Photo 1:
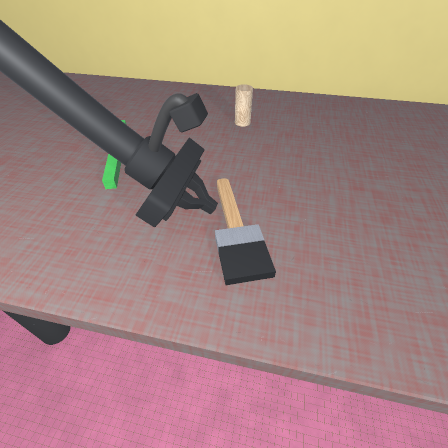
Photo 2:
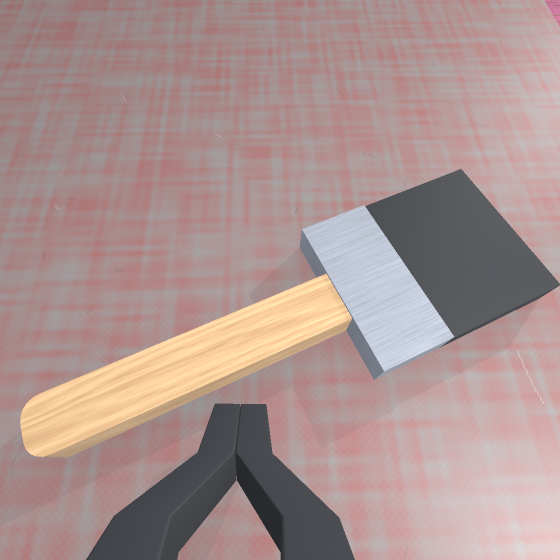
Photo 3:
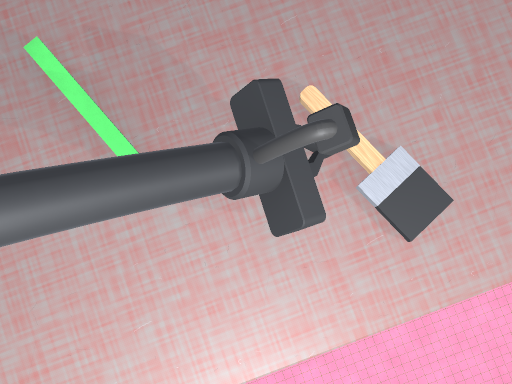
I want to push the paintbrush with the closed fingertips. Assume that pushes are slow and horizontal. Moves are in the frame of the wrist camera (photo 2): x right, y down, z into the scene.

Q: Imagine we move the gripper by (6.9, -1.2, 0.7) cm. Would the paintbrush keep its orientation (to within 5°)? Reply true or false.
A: true

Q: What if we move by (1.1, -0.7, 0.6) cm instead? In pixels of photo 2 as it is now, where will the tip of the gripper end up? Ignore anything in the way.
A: (277, 390)

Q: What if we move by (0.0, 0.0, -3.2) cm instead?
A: (226, 470)

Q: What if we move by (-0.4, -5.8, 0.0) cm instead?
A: (226, 224)

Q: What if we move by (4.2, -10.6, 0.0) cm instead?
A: (379, 64)

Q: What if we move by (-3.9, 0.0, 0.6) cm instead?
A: (120, 411)

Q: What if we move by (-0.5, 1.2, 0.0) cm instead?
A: (225, 458)

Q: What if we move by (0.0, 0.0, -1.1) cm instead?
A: (237, 432)
